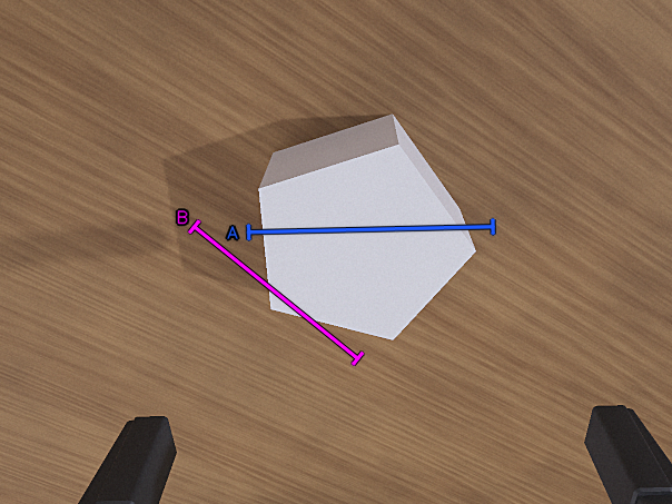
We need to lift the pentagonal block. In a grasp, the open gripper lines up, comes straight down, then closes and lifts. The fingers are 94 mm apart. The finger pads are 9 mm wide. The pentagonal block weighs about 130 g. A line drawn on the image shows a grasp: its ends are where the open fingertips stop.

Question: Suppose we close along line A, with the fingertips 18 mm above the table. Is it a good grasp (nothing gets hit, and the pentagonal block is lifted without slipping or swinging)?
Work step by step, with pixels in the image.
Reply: Open fingertips: [248, 232] and [492, 226]
Way in: clear.
The fingers overlap it by 19 mm from their tips.
Width at the pads: 74 mm
Once gripped, the pads press on it head-on.
Weight: about 130 g
Center of mass: [359, 229], 5 mm horizontally from the middle of where it's gripped
The pads can hold that.
Answer: Yes.
